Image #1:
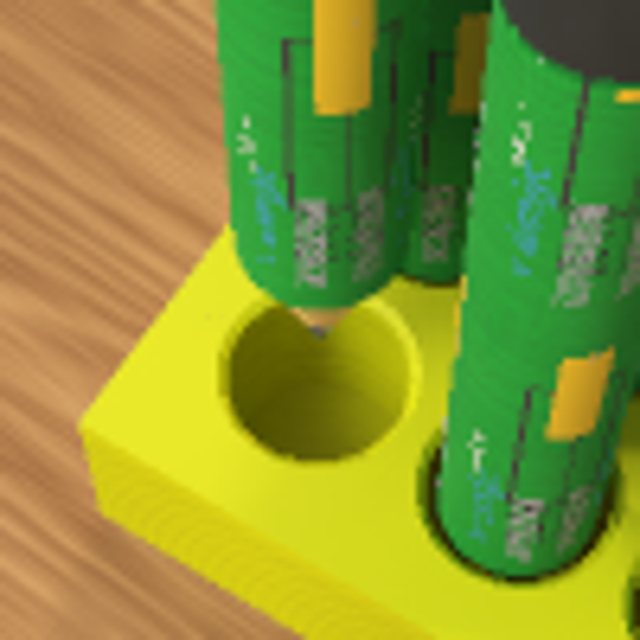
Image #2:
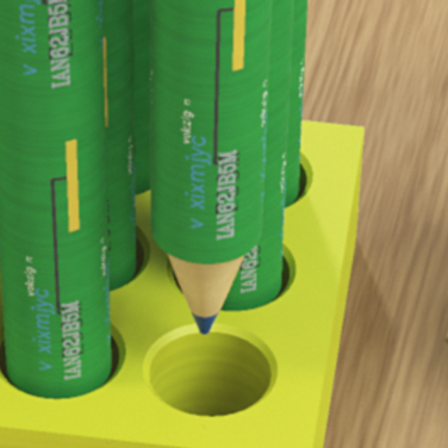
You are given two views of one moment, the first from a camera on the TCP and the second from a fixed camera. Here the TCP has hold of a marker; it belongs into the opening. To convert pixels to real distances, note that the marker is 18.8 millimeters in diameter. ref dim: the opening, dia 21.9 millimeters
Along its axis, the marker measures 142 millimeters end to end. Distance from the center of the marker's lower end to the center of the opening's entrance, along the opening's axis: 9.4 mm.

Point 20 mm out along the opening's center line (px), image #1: [318, 295]
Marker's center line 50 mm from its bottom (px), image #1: [321, 100]
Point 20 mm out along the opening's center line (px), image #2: [211, 285]
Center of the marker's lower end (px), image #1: [322, 328]
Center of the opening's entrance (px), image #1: [319, 372]
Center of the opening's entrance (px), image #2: [210, 368]
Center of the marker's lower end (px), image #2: [204, 330]
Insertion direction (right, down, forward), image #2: [-0.04, 0.67, 0.74]
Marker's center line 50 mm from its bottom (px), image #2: [209, 101]
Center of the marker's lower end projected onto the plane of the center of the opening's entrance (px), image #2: [203, 369]

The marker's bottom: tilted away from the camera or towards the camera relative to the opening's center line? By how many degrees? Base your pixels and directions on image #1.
0°
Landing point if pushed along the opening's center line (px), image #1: [322, 363]

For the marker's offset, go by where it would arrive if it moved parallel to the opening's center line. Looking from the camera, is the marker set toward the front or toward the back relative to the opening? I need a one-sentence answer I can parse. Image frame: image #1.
It is set toward the back.

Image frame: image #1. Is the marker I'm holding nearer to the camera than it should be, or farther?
It's farther than it should be.

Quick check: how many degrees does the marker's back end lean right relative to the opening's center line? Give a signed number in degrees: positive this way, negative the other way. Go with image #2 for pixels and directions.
0
